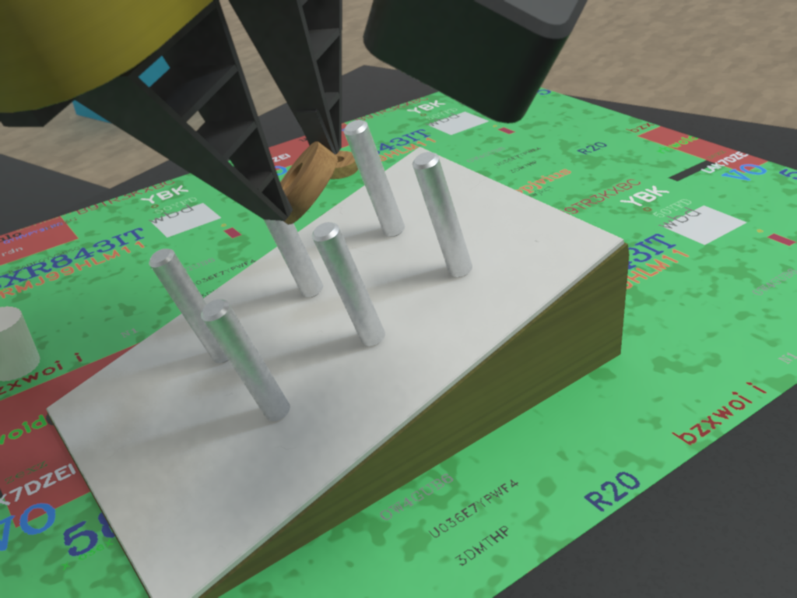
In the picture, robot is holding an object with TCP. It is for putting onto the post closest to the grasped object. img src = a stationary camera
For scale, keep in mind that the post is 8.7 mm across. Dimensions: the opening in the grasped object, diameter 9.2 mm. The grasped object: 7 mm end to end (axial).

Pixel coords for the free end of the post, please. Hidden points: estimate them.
(324,229)
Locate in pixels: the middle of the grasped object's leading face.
(312,190)
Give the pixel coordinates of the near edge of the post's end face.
(326,235)
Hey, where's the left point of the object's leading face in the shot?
(287,223)
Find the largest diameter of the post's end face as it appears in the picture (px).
22
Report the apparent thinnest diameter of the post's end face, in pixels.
12
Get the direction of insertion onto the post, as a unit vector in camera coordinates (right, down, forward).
[0.29, 0.71, 0.65]
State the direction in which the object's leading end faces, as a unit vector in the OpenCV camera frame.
[0.76, 0.54, 0.36]
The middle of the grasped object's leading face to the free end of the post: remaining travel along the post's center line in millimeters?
16 mm
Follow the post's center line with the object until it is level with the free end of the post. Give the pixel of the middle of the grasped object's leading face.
(332,234)
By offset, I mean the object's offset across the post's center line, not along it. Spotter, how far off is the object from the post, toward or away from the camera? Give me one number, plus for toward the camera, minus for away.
+4 mm
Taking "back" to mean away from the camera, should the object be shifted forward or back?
back
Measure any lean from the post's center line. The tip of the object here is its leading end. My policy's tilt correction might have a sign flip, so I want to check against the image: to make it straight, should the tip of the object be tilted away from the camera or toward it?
The tip should be tilted away from the camera.
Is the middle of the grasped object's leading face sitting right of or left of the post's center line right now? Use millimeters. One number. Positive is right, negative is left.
1
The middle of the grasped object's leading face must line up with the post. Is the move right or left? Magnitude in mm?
1 mm left
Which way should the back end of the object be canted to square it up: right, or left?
It should be canted right.
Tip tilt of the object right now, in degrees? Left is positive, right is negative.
-29°
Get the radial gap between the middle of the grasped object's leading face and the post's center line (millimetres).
4
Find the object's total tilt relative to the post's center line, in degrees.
34
